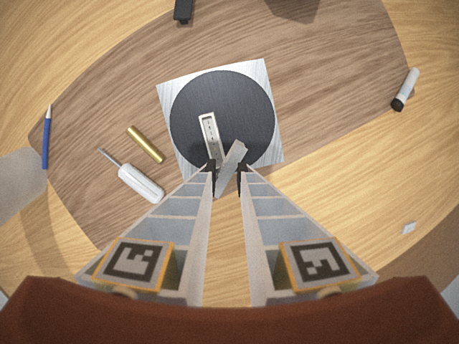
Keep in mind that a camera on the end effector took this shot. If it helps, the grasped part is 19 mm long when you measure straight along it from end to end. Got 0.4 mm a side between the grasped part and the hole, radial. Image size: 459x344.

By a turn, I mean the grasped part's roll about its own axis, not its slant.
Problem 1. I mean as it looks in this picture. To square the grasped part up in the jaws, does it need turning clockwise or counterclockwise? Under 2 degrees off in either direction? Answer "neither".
counterclockwise
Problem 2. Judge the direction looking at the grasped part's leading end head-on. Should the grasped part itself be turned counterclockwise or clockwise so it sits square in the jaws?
clockwise
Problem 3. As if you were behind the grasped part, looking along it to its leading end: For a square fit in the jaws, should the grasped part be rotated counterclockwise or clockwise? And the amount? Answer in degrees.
counterclockwise, 29 degrees
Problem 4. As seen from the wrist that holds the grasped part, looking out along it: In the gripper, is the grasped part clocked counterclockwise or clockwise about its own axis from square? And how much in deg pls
clockwise, 29 degrees
